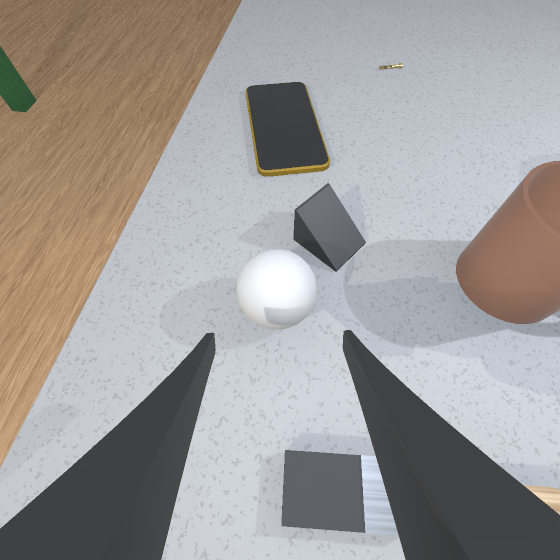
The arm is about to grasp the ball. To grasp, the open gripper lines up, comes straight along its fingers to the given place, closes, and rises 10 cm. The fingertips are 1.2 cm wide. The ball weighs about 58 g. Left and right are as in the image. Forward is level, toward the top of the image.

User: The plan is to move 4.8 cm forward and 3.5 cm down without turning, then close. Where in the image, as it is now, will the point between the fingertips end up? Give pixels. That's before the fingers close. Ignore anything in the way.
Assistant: (279, 290)

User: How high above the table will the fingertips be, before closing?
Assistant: 3.4 cm

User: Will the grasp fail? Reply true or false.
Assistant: false

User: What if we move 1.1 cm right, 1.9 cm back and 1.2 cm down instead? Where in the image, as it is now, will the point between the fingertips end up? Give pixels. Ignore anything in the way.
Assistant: (299, 383)

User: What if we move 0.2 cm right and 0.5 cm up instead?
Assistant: (282, 336)
